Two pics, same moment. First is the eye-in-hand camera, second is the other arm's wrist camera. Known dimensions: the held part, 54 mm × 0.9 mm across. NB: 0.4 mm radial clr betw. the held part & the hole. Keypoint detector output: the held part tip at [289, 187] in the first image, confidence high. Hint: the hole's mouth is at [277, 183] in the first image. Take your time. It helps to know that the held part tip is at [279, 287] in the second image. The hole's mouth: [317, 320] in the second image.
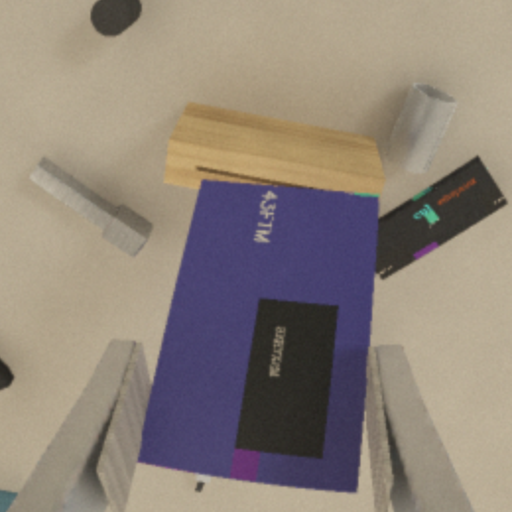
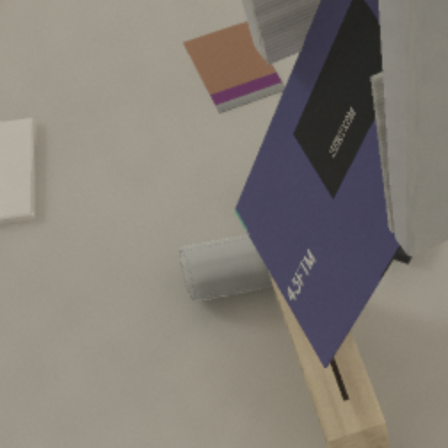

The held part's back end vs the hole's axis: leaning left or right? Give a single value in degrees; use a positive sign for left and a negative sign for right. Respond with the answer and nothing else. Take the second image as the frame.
-29
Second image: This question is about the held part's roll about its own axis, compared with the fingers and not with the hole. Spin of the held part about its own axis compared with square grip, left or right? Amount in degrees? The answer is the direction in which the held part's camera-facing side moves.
right, 2 deg
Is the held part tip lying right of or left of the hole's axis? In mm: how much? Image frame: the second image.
left, 8 mm
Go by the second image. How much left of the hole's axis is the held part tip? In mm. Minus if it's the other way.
8
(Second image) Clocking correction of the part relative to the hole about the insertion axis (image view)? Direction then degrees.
CW 11 deg
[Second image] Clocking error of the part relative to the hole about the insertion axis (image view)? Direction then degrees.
CCW 11 deg
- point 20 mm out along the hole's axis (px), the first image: [275, 213]
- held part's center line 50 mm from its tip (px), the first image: [264, 345]
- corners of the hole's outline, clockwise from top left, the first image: [198, 166], [357, 195], [356, 199], [197, 170]
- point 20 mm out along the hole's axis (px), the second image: [306, 278]
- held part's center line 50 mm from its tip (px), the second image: [348, 148]
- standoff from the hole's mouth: 16 mm
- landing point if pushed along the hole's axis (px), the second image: [289, 320]
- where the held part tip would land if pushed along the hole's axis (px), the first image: [290, 164]
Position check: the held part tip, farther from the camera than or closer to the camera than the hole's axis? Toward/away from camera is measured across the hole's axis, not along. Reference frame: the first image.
closer
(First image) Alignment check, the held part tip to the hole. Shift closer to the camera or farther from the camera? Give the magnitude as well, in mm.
farther, 7 mm
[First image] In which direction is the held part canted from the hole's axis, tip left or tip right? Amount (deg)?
right, 5 deg
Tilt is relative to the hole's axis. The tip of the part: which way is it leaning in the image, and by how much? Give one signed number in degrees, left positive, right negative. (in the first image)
-5°
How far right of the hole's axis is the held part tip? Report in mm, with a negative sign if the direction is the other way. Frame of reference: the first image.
4
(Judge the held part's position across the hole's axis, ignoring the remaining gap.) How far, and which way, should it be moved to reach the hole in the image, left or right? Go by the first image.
4 mm left
